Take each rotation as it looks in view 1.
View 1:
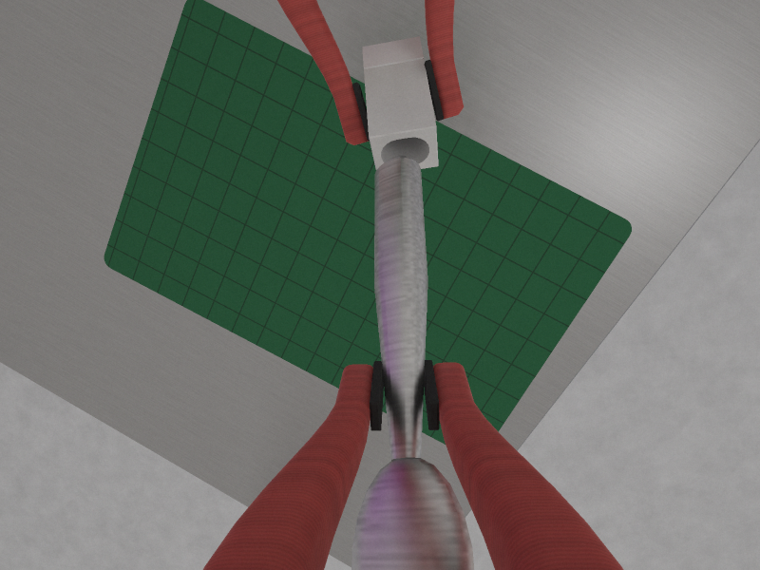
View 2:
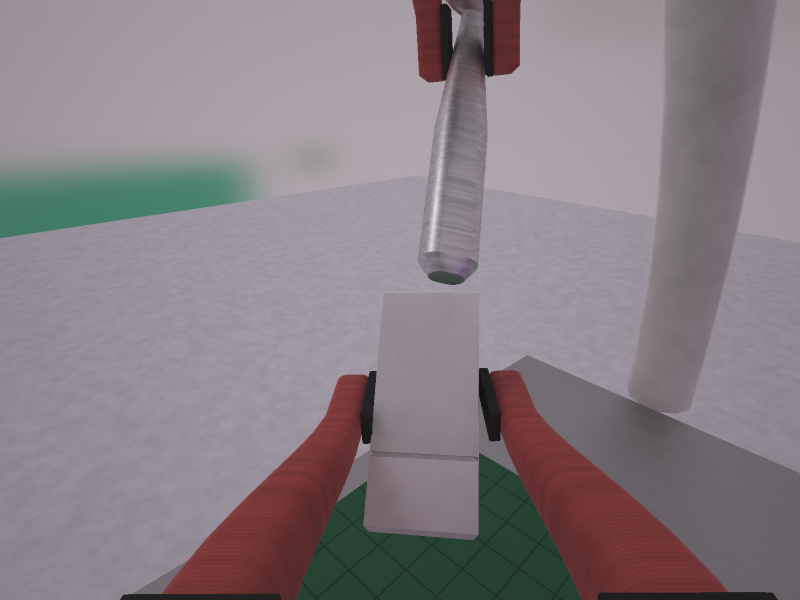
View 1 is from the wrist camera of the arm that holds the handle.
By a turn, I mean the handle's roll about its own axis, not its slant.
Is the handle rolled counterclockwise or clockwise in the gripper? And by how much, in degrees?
Counterclockwise, 26.7°
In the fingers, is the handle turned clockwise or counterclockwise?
Counterclockwise
